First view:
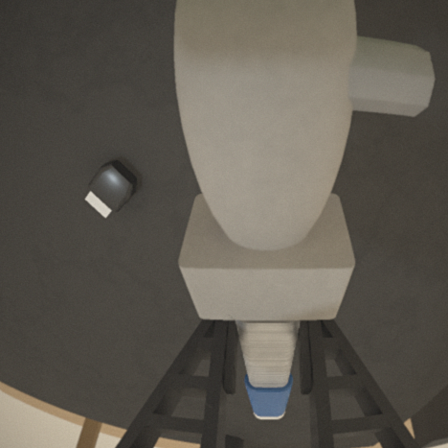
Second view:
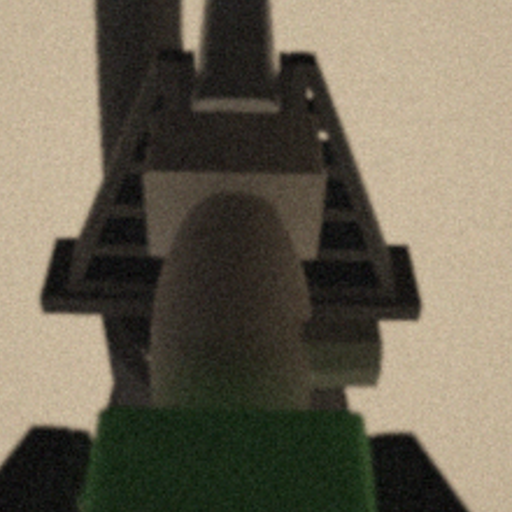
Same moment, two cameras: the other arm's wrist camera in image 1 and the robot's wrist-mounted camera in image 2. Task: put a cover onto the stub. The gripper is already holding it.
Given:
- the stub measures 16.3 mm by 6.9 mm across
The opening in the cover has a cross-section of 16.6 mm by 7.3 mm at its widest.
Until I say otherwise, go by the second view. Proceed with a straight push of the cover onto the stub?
Yes. It's lined up and straight, so push it straight on.
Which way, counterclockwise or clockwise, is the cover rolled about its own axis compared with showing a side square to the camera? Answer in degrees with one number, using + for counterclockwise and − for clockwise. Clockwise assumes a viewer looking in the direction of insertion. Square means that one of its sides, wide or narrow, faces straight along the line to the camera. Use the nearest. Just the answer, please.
0
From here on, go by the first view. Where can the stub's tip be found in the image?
[267, 310]
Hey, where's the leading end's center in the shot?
[267, 283]
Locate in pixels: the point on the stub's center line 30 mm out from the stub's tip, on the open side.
[266, 217]
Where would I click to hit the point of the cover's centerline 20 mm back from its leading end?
[266, 210]
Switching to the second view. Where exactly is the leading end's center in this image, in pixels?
[234, 152]
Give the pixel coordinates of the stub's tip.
[235, 115]
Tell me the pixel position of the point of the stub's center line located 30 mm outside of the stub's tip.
[233, 226]
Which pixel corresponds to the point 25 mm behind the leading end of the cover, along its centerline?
[233, 257]
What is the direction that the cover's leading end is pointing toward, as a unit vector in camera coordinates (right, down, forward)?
[0.00, -0.68, 0.73]
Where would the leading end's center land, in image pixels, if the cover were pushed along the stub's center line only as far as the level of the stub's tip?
[235, 115]
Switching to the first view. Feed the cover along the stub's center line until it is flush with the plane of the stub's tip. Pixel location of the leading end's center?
[267, 310]
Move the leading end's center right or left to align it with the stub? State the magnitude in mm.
0 mm
